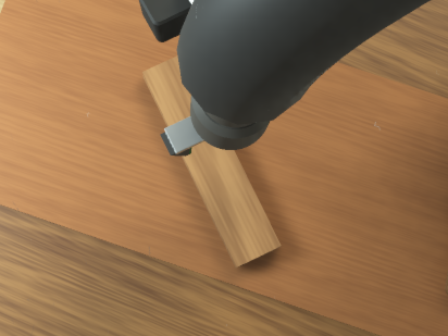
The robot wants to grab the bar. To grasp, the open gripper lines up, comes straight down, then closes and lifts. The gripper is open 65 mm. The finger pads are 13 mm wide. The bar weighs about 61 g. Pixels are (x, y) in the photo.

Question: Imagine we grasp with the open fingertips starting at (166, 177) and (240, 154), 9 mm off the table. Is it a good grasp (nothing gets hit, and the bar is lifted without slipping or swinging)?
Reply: Yes
